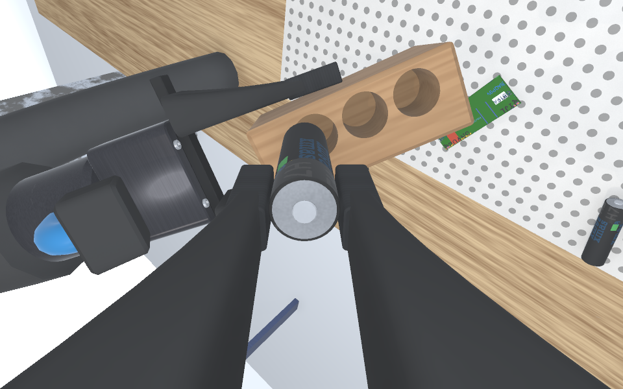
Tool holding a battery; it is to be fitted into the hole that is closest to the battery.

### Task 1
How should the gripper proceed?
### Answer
Swing the battery's back end 2.3 degrees toward the top of the picture, pivoting on its tip. Move the battery 4.5 mm right and 2.8 mm toward the top of the picture. Then push it straight in.
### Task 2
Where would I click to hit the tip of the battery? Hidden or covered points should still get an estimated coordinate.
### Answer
[304, 143]
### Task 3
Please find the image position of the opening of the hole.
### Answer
[315, 136]
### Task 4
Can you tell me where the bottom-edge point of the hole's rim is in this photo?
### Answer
[315, 158]
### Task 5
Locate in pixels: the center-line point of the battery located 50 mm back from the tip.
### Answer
[304, 188]
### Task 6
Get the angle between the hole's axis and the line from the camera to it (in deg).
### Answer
11.6 degrees
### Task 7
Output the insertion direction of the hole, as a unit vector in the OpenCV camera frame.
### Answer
[-0.02, -0.35, 0.94]
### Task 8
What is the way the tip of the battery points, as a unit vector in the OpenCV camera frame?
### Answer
[-0.02, -0.39, 0.92]
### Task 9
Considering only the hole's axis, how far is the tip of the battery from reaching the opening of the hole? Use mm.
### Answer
Hard to tell from nearly end-on: probably 0 to 7 mm. A look from the side would settle it.
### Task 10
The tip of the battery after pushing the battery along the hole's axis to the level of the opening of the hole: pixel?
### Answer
[304, 143]
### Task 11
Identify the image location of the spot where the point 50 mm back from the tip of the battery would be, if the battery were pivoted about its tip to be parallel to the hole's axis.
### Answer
[304, 182]
